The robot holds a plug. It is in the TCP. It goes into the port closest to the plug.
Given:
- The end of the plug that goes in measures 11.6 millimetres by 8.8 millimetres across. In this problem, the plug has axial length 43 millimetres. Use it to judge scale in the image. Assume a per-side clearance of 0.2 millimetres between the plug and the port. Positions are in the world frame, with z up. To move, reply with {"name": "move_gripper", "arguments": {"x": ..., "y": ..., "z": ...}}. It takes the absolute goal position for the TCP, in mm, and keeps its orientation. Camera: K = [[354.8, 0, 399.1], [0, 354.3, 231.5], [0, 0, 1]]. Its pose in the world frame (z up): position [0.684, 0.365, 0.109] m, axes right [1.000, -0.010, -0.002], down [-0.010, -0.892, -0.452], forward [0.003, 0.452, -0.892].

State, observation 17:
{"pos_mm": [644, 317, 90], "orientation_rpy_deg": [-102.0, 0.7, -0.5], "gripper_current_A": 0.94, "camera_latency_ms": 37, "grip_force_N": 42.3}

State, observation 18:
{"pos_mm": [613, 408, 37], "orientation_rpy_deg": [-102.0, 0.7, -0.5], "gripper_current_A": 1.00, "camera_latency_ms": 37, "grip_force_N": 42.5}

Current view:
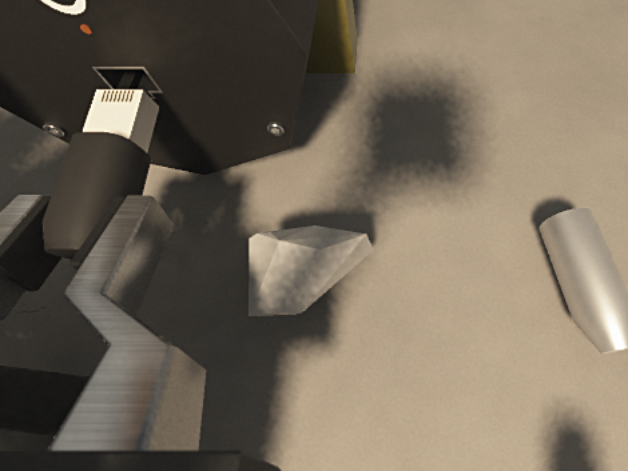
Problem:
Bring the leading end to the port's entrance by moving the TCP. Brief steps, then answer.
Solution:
Now at [613, 408, 37]
Move by [0, 4, 2]
x: 613 + 0 = 613
y: 408 + 4 = 412
z: 37 + 2 = 39
Answer: {"name": "move_gripper", "arguments": {"x": 613, "y": 412, "z": 39}}
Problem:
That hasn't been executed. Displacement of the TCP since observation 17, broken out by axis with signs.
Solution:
[-31, 91, -53]
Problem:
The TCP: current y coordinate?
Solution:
408 mm
